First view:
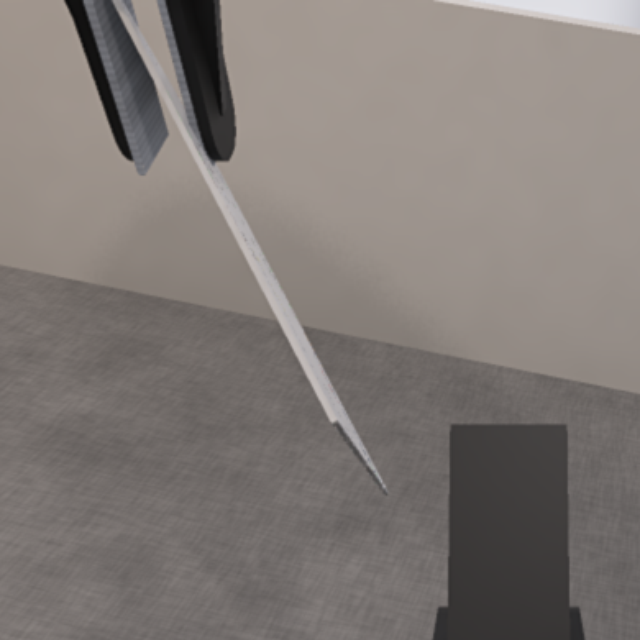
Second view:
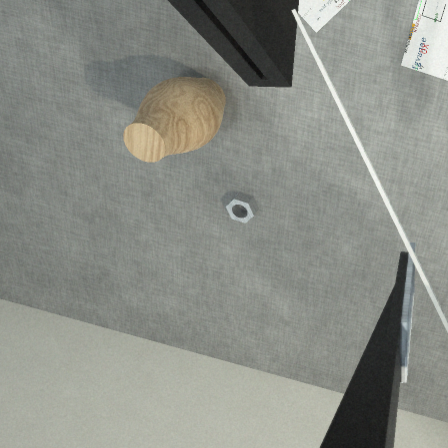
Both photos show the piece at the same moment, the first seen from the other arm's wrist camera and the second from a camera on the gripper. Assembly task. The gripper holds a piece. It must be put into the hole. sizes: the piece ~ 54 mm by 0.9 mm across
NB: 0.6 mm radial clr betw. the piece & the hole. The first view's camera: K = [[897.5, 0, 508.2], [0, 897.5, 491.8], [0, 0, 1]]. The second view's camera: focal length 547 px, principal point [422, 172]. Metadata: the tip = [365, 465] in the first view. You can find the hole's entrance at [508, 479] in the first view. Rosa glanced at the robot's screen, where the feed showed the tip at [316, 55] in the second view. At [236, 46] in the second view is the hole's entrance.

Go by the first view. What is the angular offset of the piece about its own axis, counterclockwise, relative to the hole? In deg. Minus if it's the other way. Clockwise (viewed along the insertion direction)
0
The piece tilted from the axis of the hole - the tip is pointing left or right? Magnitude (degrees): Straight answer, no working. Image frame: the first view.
right, 28°
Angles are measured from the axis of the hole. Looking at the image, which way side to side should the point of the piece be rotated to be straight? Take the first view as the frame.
Left
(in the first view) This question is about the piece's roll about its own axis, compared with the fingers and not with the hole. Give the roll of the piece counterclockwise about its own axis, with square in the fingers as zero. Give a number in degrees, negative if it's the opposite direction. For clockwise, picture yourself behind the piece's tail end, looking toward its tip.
0
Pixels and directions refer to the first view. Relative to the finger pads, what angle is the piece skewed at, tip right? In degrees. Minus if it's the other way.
28
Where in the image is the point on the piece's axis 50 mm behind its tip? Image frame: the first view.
[237, 219]
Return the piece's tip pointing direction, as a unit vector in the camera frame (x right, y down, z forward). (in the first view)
[0.47, 0.86, -0.16]
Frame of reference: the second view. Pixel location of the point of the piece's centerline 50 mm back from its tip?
[391, 209]
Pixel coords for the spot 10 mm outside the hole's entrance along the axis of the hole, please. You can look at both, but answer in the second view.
[232, 78]
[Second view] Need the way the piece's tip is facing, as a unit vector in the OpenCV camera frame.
[-0.44, -0.88, 0.19]
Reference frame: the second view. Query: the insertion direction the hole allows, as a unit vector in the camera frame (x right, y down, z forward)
[0.04, -0.98, 0.19]
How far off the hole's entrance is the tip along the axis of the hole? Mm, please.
2.3 mm
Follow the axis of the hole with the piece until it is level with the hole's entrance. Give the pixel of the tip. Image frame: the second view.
[317, 47]
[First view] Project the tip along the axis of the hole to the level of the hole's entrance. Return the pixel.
[365, 479]
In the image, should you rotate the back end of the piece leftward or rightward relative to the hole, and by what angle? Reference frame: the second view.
Leftward, 27°
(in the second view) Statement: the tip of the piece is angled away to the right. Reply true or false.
false
